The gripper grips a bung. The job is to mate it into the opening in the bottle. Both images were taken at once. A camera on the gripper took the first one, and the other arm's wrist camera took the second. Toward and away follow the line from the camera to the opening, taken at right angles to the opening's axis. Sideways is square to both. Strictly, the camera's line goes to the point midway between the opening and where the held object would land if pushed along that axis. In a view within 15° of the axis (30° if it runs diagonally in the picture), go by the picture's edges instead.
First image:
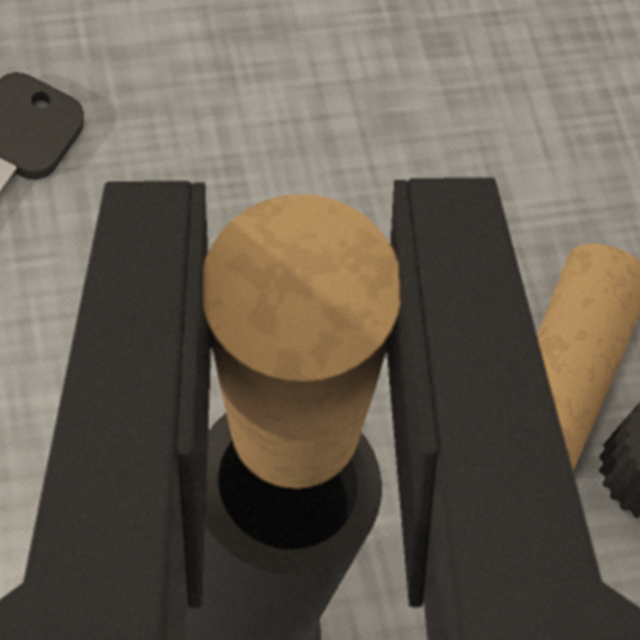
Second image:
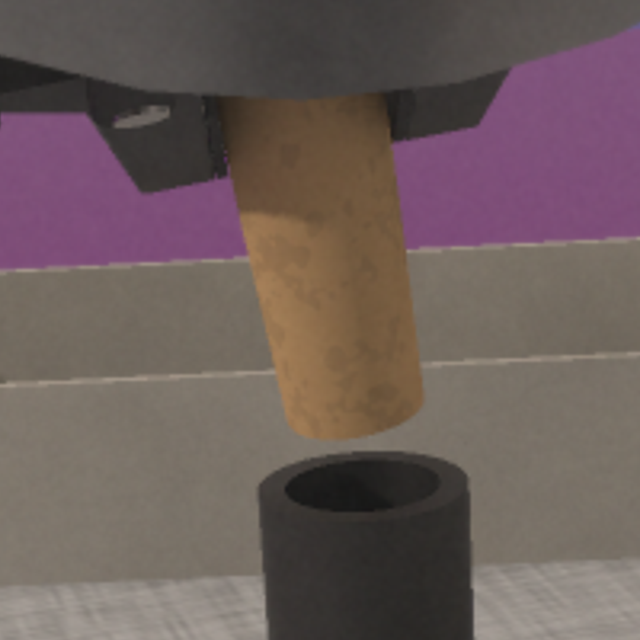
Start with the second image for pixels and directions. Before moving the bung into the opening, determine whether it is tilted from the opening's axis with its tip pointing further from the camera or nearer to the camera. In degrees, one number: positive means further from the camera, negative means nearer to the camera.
7
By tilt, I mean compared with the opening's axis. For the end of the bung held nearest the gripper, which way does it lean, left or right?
left
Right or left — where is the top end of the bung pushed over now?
It is pushed over to the left.
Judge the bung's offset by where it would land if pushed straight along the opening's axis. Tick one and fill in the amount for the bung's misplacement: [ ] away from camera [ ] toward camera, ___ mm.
Away from camera, 4.3 mm
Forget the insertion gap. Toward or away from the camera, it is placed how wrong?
Too far away from the camera
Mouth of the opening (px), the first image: (288, 481)
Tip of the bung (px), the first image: (295, 424)
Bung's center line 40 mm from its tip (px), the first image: (300, 302)
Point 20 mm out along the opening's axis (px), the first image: (312, 416)
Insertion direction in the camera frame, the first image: [-0.09, 0.44, 0.89]
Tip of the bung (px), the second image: (355, 408)
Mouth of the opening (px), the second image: (363, 485)
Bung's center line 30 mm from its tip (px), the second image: (306, 133)
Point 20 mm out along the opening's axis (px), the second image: (353, 297)
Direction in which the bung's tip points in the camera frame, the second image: [0.18, 0.84, 0.52]
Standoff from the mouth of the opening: 7.0 mm
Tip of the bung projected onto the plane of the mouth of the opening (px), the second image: (358, 471)
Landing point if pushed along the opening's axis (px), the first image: (287, 446)
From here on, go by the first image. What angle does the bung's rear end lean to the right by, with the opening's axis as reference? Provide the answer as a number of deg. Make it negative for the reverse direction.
-5
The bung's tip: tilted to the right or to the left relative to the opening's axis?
Right
